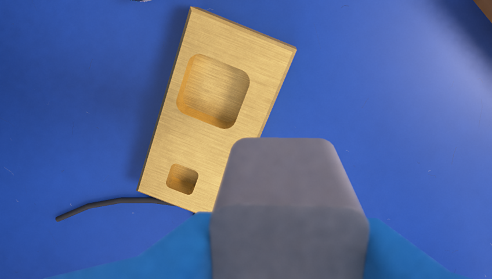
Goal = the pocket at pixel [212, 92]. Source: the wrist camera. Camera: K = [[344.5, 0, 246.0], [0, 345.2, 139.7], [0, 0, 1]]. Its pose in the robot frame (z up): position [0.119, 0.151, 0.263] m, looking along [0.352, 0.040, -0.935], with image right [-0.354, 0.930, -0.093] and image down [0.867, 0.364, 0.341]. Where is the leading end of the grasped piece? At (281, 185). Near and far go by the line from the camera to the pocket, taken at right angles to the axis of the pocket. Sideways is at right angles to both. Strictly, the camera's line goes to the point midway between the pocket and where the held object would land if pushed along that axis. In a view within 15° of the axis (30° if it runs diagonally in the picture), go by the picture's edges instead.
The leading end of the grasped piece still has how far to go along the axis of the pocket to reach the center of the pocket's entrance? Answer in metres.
0.088 m
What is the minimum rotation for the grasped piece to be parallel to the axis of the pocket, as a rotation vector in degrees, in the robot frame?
[1, 0, 0]
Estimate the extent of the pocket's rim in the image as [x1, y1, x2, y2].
[173, 49, 253, 132]
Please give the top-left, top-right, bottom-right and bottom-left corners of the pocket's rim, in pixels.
(191, 49), (253, 74), (231, 132), (173, 109)
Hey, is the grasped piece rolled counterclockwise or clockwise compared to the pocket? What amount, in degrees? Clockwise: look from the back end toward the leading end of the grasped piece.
22° counterclockwise
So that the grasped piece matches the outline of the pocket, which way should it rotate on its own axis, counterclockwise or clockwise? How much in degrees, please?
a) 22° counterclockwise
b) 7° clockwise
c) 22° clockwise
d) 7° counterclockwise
c
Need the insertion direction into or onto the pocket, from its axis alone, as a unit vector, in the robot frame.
[0.00, 0.00, -1.00]
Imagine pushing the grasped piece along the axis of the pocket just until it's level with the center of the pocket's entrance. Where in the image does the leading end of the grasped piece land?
(281, 115)
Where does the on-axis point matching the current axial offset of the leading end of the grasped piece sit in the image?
(165, 146)
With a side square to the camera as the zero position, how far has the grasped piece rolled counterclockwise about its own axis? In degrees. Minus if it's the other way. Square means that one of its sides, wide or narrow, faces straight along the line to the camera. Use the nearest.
-4
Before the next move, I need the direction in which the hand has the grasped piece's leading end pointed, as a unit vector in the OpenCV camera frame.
[0.07, -0.35, 0.93]
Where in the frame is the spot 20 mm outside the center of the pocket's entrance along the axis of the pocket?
(205, 100)
